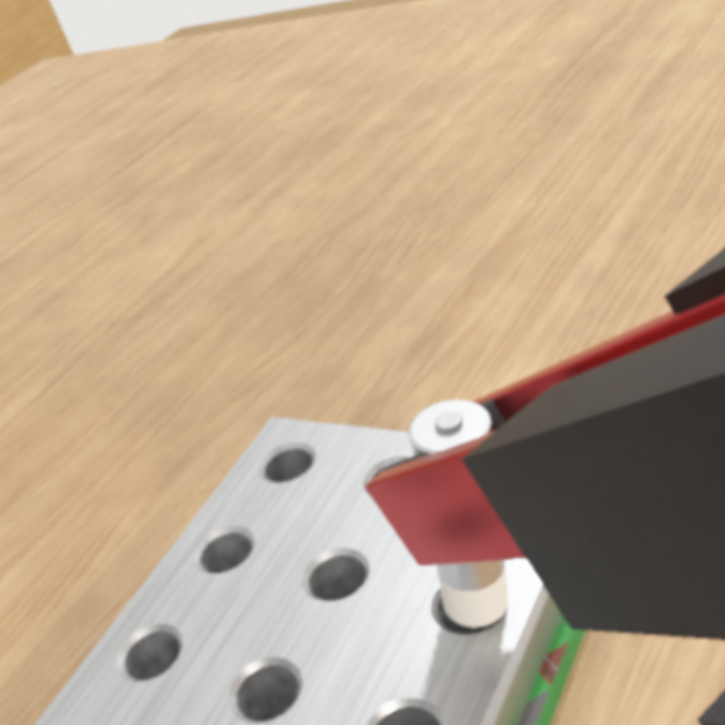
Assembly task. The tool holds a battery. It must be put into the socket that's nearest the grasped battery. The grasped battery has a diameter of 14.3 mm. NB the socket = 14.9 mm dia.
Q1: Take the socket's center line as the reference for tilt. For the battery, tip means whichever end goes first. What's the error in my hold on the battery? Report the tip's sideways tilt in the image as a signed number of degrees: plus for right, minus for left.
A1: -2°

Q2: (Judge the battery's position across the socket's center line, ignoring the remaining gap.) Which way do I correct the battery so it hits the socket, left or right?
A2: left

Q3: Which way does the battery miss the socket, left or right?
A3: right

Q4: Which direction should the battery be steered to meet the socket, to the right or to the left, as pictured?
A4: It should be steered to the left.

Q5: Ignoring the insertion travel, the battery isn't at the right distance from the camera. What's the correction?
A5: Move it farther from the camera.

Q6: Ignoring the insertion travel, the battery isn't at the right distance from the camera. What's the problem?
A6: It's too close to the camera.

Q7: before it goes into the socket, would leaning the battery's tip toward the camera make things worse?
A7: no

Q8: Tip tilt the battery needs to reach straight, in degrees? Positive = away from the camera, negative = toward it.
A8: -2°
